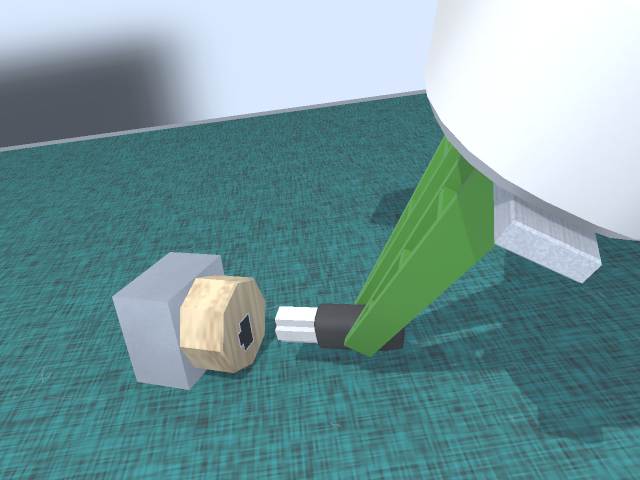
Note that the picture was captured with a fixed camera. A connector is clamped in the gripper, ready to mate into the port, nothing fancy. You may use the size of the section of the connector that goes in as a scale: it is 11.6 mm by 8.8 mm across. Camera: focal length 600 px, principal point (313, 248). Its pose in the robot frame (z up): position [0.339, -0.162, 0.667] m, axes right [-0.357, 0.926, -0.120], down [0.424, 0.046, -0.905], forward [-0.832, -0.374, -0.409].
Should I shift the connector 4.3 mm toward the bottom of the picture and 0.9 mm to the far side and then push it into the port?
No. Tilt the connector's rear end 3 deg toward the bottom of the picture and 5 deg to the near side, pivoting on its tip. Roll it 15 deg clockwise, as seen from its rear end. Then make that move, and slide it straight in.

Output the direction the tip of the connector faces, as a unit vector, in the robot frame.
[0.11, -0.99, 0.01]

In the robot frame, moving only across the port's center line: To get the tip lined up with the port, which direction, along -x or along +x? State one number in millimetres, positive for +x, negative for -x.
1.8

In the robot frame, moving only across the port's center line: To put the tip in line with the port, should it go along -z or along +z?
-z
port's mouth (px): (246, 332)
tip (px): (280, 324)
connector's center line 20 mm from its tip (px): (333, 326)
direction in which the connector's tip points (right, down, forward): [-0.96, 0.00, 0.28]
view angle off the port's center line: 62 deg
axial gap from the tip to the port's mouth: 13.7 mm
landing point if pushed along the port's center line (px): (246, 320)
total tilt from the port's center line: 6 deg
